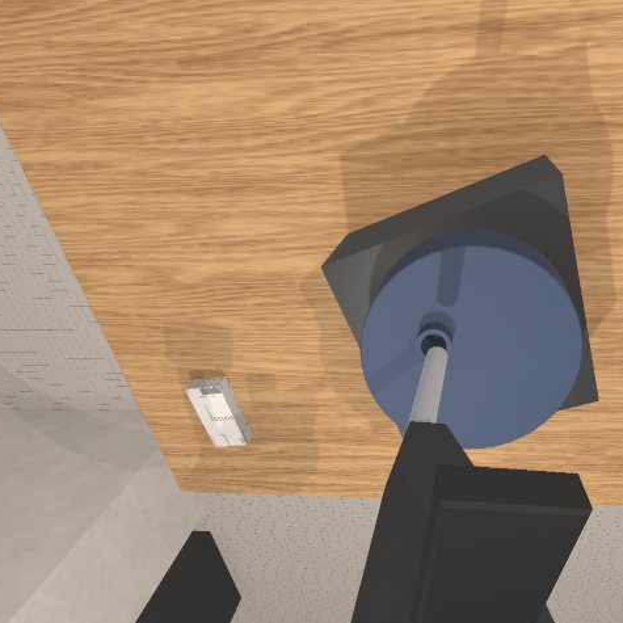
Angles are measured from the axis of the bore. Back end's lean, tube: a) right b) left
b

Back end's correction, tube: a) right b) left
a

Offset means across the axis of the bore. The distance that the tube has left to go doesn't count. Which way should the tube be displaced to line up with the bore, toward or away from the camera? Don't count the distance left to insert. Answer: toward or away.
away

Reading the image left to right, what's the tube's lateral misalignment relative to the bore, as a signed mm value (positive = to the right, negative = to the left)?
+2 mm
